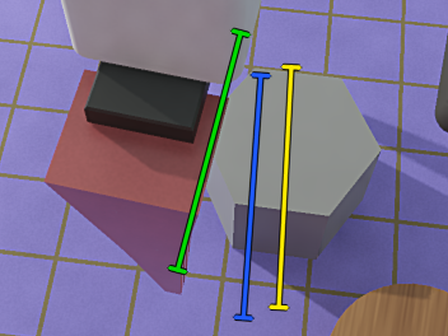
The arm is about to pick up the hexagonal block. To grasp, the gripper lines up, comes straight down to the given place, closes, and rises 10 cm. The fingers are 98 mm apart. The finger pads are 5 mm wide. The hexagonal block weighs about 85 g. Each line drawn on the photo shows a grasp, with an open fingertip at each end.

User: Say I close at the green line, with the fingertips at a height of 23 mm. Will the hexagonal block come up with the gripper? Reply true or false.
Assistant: false
